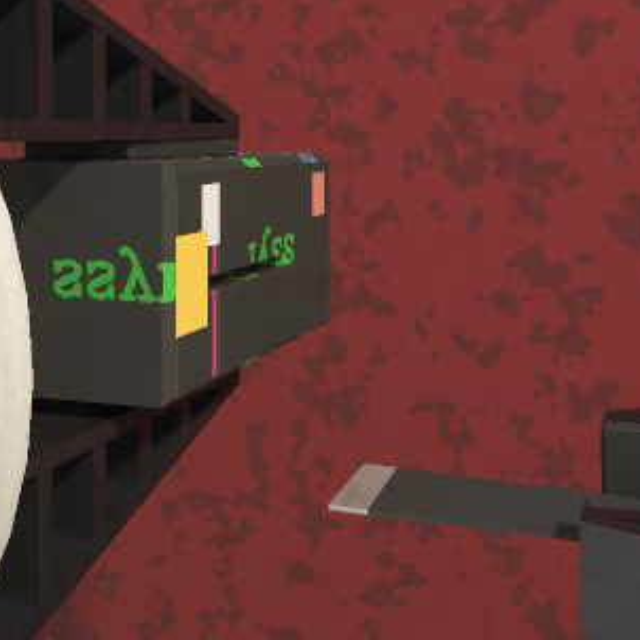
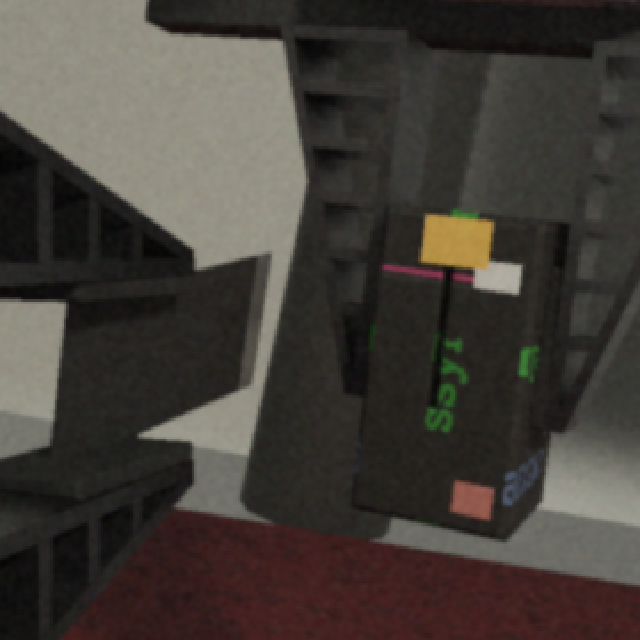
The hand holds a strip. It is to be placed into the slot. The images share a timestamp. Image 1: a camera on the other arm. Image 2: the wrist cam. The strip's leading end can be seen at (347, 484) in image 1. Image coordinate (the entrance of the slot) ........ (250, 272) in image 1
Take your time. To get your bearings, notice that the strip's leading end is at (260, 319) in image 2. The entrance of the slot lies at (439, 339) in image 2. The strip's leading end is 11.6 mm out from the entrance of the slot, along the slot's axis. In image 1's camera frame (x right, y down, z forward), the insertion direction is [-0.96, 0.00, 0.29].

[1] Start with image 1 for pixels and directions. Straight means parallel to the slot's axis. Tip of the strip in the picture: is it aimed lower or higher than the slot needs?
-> higher

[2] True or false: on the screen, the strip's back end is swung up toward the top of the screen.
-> False

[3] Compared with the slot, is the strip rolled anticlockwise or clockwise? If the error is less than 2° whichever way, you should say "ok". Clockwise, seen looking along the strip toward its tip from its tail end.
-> clockwise

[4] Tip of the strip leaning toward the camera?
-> Yes

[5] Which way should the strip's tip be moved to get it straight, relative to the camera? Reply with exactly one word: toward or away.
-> away

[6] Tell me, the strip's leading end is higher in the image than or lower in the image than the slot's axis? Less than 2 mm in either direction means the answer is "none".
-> lower

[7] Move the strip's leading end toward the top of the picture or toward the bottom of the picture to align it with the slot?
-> up

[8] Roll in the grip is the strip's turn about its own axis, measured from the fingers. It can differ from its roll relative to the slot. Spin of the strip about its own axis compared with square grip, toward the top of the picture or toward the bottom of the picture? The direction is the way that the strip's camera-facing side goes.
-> up
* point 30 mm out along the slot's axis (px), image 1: (515, 283)
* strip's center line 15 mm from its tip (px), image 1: (484, 502)
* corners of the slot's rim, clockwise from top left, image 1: (209, 278), (284, 255), (284, 267), (209, 291)
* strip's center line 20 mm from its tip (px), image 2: (180, 346)
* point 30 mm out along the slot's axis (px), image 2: (368, 359)
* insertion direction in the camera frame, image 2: [0.37, -0.03, 0.93]
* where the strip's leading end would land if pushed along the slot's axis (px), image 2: (293, 314)
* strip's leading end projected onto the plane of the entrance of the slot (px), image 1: (249, 474)

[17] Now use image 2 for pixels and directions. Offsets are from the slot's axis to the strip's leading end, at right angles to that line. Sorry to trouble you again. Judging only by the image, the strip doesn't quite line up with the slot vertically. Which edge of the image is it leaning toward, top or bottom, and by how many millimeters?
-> Top, 8 mm

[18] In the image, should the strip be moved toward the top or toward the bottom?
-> Bottom
